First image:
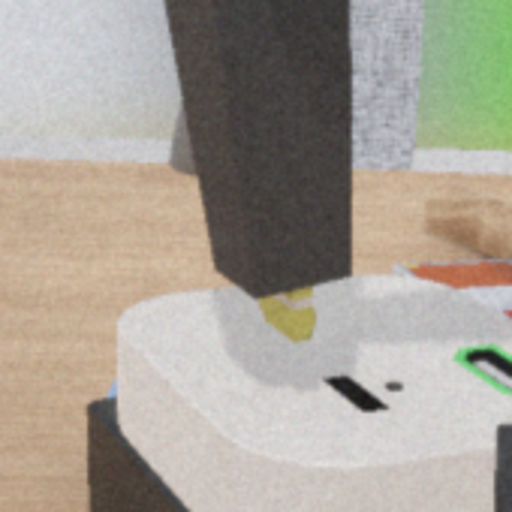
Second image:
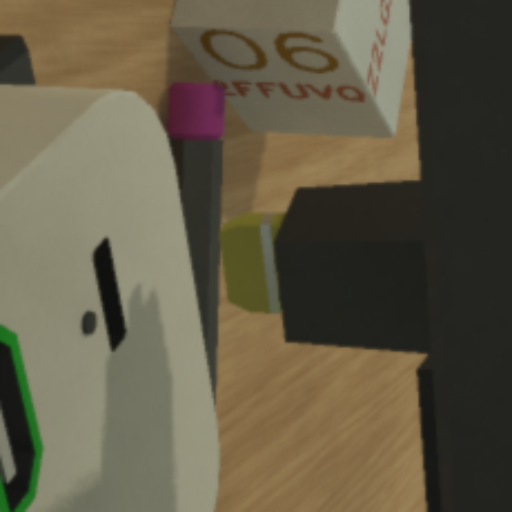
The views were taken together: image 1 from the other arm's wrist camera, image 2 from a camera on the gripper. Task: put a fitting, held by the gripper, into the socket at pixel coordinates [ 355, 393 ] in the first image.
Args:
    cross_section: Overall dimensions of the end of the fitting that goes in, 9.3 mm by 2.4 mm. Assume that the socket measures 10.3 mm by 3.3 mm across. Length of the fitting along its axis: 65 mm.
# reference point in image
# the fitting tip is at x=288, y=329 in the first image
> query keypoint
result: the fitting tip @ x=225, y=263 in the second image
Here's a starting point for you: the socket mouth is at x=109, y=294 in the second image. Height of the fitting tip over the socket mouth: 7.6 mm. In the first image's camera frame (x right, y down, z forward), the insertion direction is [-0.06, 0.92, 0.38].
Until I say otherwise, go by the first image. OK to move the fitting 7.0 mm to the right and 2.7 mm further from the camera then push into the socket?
Not yet. Swing the fitting's back end 7° to the right and 2° further from the camera, pivoting on its tip. Then make that move, and push it straight in.
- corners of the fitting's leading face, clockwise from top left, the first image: x=264, y=320, x=281, y=316, x=312, y=338, x=294, y=343
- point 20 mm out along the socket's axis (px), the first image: x=364, y=204
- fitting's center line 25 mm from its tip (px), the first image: x=263, y=78
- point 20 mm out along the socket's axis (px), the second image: x=333, y=309
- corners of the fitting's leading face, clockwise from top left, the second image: x=223, y=222, x=233, y=292, x=228, y=303, x=218, y=232
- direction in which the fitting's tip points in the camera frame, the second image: [-1.00, -0.01, 0.02]
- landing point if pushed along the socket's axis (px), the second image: x=146, y=258
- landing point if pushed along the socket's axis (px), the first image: x=285, y=400
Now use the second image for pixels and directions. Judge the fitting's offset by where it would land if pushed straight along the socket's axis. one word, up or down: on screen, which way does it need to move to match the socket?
down
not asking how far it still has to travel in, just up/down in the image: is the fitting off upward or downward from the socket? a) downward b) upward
b
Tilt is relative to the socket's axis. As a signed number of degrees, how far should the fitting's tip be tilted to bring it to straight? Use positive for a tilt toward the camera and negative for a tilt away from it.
-7°
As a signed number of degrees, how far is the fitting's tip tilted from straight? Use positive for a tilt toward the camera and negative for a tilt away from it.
+7°
